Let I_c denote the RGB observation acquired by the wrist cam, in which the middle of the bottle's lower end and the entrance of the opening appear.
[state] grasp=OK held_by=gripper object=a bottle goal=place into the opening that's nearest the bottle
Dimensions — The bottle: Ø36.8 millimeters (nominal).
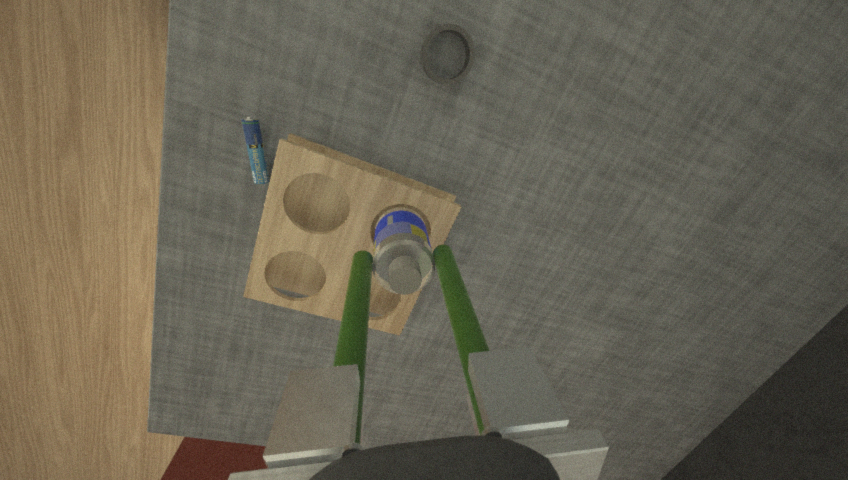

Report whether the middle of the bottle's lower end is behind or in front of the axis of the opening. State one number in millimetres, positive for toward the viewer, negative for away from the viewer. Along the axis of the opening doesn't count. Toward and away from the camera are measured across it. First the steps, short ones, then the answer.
Leading end at (400, 230), opening at (400, 232)
Gap along the axis ≈ 4.0 mm
Pushed straight in, it lands at (400, 227)
Its miss has a component of 4.9 px toward the viewer
Scale that way ≈ 1.22 px/mm
Offset = 4.9 / 1.22 = 4.0 mm
Answer: 4.0
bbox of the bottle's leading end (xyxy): [378, 209, 422, 249]
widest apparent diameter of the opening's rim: 61 px
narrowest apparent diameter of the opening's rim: 55 px
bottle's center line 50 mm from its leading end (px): (403, 263)
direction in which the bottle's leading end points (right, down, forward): [-0.10, -0.43, 0.90]
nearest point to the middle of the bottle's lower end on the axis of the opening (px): (401, 234)
